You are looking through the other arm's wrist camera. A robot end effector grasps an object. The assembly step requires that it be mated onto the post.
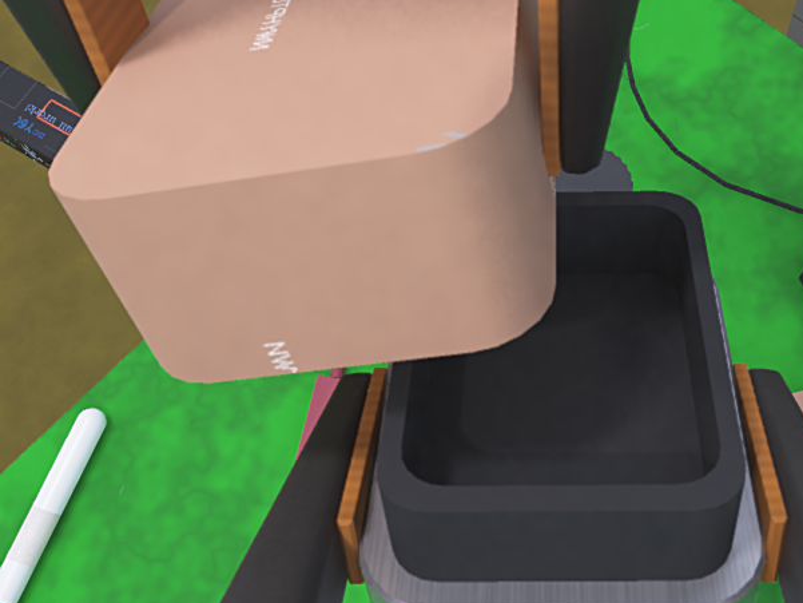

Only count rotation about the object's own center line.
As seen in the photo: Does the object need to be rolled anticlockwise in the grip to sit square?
no

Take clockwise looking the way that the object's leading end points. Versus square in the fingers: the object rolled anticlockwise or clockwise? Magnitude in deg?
anticlockwise, 7°

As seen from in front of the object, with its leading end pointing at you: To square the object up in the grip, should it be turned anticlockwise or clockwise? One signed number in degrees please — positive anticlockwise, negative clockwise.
7

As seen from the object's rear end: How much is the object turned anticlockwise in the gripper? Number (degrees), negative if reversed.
7
